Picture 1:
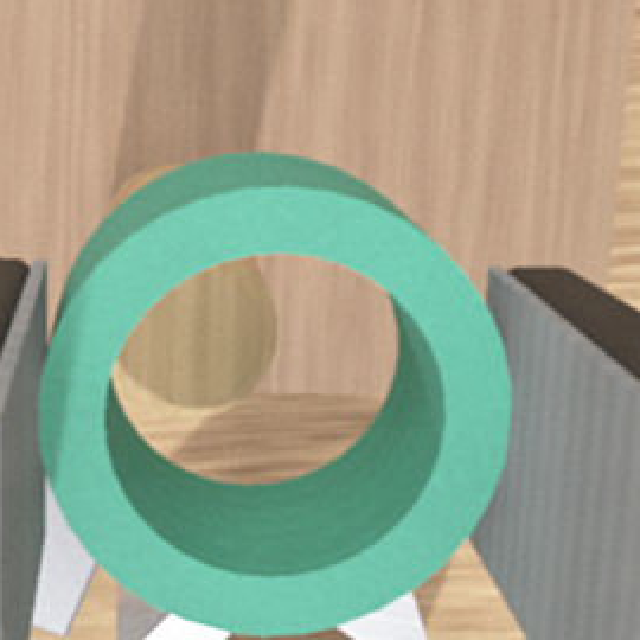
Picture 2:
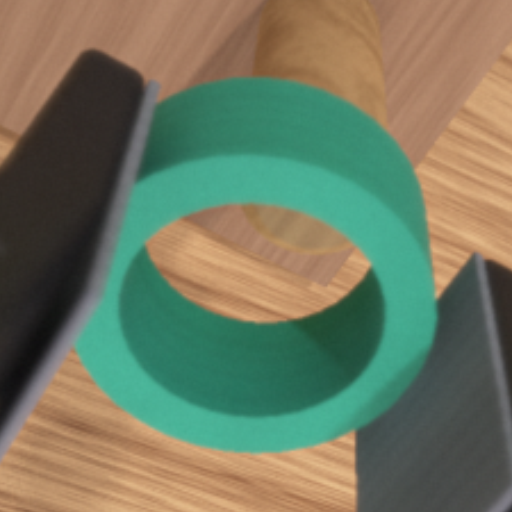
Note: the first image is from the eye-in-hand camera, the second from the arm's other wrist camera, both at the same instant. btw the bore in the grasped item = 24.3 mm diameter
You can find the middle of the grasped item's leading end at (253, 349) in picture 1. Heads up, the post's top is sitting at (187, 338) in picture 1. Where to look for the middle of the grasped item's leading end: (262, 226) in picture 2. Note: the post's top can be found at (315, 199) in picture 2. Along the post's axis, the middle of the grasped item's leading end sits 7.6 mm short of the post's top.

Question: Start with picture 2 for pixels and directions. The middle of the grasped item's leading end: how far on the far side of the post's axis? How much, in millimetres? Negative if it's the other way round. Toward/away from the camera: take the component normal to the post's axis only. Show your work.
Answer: Picture 2: leading end at (262, 226), post at (315, 199)
Picture 1: leading end at (253, 349), post at (187, 338)
Let g be the gap along the axis, d the offset away from picture 2's camera, and s the offset to the right in picture 2
s ≈ -5.3 mm
In picture 2 it looks 2.9 mm out along the axis: 0.51 g + 0.86 d + 0.03 s = 2.9
In picture 1 it looks 1.6 mm out along the axis: 0.31 g - 0.9 d + 0.29 s = 1.6
Solving: g = 7.5 mm, d = -0.9 mm
Answer: -0.9
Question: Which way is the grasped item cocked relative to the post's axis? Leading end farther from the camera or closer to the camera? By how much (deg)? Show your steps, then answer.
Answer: If it were straight, the grasped item would be seen about 32° from end-on
It's seen about 32° from end-on
Its back end leans 32 - 32 = 0°
Answer: 0 deg
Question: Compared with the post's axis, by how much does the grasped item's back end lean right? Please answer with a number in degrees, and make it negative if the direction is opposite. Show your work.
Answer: Leading end at (262, 226)
10 mm back along its center line: (257, 281)
If it were straight, that would be at (257, 281)
The difference has a component of 0.0 px right
At about 10.6 px/mm, that's 0.0 / 10.6 = 0.0 mm
Its back end leans asin(0.0 / 10) = 0° that way
Answer: 0
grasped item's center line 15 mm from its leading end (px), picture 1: (273, 416)
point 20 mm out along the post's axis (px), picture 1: (199, 423)
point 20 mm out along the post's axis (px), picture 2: (312, 307)
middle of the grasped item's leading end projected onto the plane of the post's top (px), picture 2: (265, 189)
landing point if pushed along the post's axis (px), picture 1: (245, 322)
